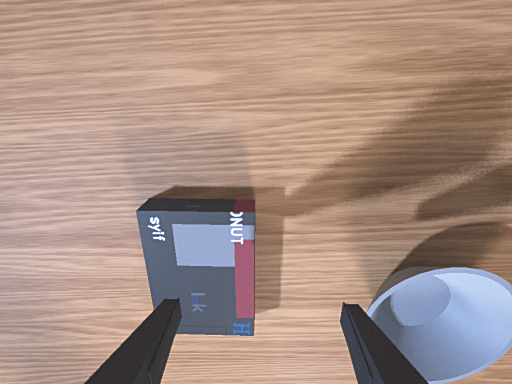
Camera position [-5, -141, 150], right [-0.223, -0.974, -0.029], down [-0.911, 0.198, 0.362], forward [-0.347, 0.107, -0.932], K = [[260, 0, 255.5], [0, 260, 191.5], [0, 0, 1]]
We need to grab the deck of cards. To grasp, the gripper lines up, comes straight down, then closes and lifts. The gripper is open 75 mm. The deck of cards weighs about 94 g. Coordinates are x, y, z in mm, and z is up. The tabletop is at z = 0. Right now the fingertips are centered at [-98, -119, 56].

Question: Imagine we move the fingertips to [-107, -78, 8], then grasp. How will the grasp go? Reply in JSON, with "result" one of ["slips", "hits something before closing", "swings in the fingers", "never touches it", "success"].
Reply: {"result": "success"}

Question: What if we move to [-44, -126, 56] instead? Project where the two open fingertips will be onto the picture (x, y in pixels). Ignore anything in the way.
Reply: [154, 201] and [344, 205]

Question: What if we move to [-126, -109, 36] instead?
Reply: [190, 319] and [319, 323]
